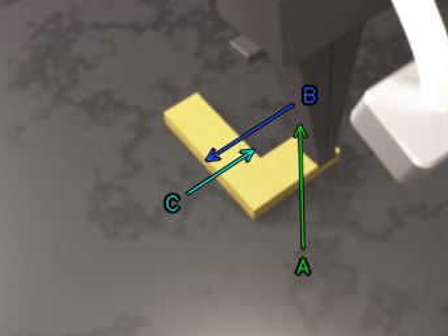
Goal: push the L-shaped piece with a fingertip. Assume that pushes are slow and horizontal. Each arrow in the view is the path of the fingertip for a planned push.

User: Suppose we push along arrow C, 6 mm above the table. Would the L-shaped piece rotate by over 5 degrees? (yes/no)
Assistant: no
